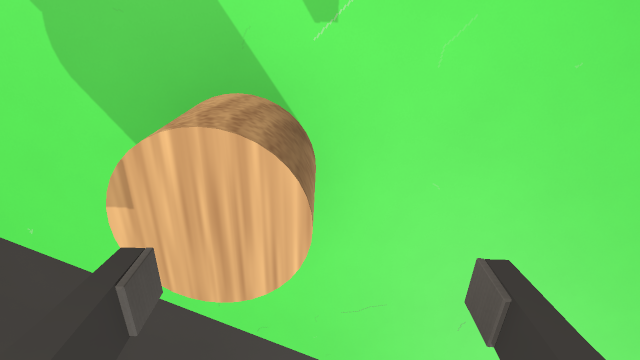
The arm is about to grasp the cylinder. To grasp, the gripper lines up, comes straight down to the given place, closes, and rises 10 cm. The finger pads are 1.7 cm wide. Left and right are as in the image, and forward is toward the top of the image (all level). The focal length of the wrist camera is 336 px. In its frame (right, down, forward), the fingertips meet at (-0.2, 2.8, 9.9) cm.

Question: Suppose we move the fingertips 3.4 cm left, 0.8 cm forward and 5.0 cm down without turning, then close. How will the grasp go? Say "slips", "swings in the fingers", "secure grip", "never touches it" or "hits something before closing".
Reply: secure grip

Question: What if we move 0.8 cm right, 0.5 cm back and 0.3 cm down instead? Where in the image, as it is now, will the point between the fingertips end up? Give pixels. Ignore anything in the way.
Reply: (341, 281)

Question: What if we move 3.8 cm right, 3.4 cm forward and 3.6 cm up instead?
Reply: (557, 260)
